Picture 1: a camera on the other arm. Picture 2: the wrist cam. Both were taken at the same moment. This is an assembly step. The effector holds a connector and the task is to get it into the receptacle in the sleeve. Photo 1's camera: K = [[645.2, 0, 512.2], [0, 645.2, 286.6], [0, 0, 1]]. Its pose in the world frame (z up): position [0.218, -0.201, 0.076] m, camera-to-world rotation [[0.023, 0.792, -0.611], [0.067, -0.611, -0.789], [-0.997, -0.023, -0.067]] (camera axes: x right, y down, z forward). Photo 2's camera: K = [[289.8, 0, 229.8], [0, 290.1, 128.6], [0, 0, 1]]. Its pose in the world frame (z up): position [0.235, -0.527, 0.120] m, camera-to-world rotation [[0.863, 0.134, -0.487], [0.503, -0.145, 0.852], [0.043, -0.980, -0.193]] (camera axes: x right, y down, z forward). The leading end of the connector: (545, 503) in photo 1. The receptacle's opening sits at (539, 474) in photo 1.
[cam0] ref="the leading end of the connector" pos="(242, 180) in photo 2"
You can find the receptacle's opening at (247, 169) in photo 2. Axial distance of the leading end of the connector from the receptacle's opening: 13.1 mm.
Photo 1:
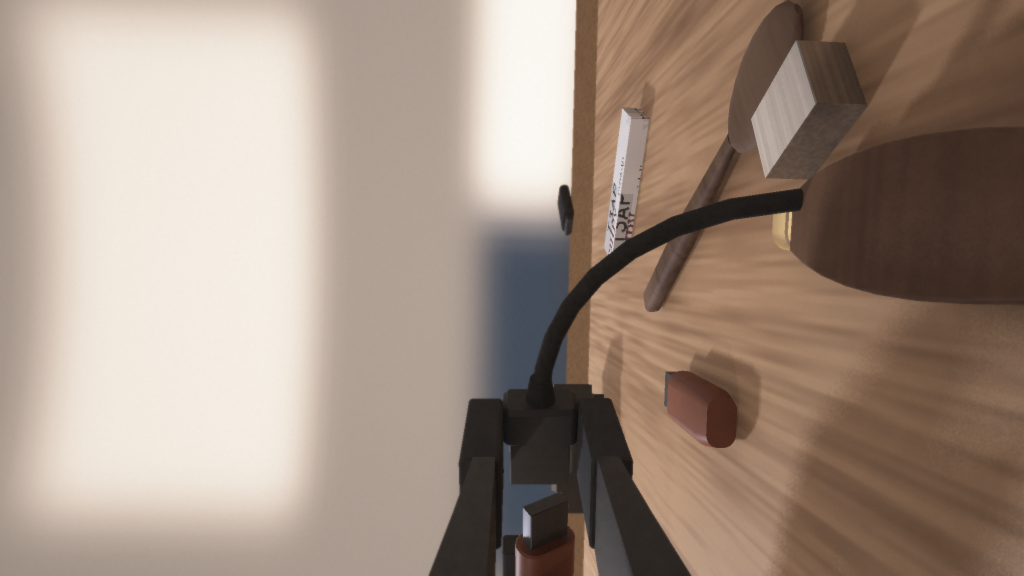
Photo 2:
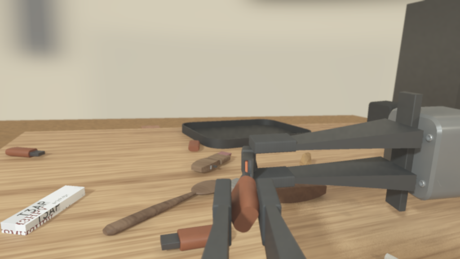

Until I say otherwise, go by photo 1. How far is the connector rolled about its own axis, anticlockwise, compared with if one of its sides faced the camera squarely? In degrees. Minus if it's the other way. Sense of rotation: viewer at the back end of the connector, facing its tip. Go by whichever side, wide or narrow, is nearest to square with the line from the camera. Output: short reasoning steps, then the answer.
Across its tip, its midline runs from (526, 511) to (564, 495)
Square to the camera, that would run from (523, 502) to (568, 504)
So it's rolled about 33° clockwise
Answer: -33
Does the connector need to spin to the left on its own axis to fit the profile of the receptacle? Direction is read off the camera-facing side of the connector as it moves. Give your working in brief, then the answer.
Across its tip, its midline runs from (526, 511) to (564, 495)
Matched to the receptacle, that would run from (523, 503) to (568, 503)
So it's rolled about 30° to the right
Answer: Yes
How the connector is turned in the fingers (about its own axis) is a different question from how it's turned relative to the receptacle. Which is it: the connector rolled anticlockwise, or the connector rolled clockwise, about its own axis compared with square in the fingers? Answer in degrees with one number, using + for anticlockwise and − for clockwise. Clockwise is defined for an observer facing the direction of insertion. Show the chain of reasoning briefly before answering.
Across its tip, its midline runs from (526, 511) to (564, 495)
Square in the fingers, that would run from (523, 503) to (568, 503)
So it's rolled about 30° clockwise
Answer: -30
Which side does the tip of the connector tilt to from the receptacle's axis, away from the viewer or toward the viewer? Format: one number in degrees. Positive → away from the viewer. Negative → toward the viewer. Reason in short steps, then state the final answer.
Tip at (545, 503)
20 mm back along its center line: (544, 560)
If it were straight, that would be at (544, 554)
The difference has a component of 5.7 px toward the viewer
At about 2.96 px/mm, that's 5.7 / 2.96 = 1.9 mm
Its back end leans asin(1.9 / 20) = 5° that way, so its tip points away from the viewer
Answer: 5
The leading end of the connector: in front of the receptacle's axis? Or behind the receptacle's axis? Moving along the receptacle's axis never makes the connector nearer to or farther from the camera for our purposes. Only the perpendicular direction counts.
Behind
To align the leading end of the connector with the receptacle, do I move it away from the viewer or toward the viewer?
Toward
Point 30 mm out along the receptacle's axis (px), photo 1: (537, 554)
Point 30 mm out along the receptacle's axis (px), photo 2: (245, 189)
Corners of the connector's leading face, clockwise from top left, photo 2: (244, 170), (250, 173), (240, 189), (234, 186)
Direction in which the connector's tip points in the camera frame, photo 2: [0.01, -0.25, 0.97]
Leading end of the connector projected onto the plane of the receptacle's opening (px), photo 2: (243, 171)
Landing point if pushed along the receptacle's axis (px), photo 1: (546, 466)
